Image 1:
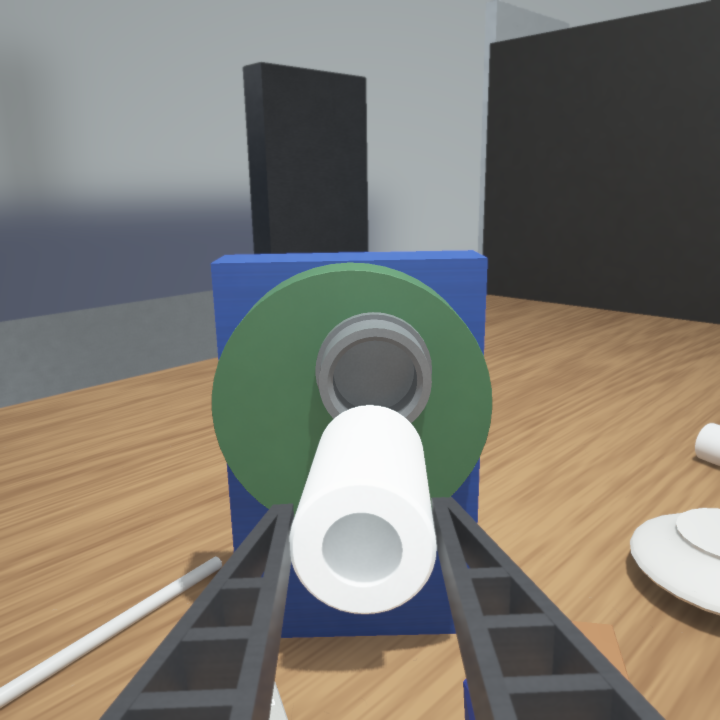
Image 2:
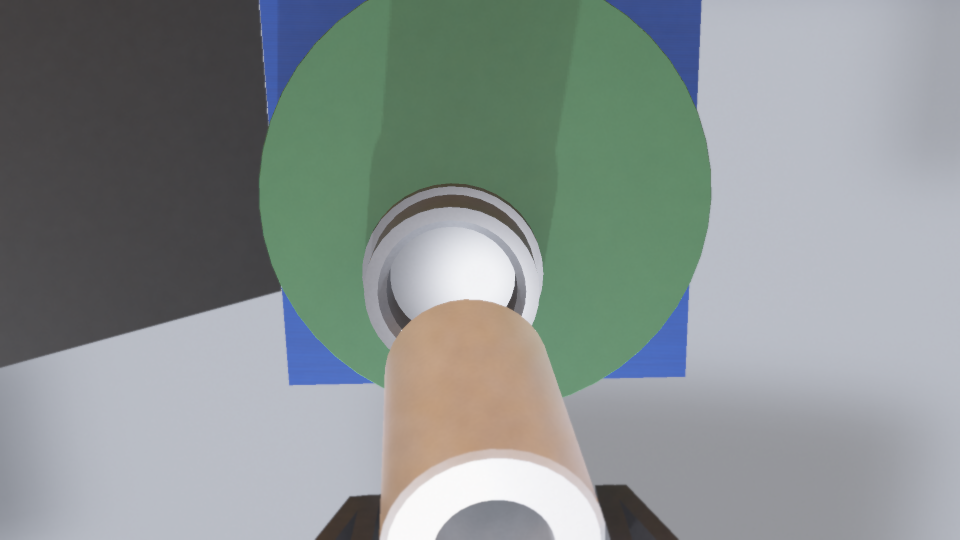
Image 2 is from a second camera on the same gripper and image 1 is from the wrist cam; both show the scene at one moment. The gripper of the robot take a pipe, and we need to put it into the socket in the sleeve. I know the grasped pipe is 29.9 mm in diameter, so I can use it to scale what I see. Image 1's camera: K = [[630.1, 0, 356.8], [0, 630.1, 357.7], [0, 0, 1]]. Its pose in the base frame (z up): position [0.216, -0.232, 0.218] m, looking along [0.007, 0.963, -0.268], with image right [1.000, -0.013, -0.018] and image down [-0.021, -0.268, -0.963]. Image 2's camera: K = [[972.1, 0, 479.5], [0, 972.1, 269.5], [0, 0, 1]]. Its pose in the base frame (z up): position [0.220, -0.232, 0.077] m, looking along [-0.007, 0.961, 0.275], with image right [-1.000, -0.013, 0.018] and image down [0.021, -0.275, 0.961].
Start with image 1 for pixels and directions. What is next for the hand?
Swing the pipe's tail end 3° right and 4° away from the camera, pivoting on its leading end. Move the pipe 4.0 mm right and 2.3 mm toward the camera. Then push it straight in.
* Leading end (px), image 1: [370, 456]
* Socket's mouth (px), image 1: [375, 383]
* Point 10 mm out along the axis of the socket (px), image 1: [376, 391]
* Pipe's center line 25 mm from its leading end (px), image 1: [367, 492]
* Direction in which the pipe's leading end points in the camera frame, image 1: [0.05, -0.21, 0.98]
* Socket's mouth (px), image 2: [451, 292]
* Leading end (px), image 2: [467, 376]
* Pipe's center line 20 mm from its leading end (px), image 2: [475, 430]
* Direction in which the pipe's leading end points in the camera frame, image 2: [-0.08, -0.34, 0.94]
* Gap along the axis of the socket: 59.1 mm
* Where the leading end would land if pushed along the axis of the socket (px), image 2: [467, 282]
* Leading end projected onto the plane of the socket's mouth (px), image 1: [365, 390]
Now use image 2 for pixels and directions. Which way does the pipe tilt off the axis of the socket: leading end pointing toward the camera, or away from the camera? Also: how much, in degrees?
4° toward
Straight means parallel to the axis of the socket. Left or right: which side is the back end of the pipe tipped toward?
Right
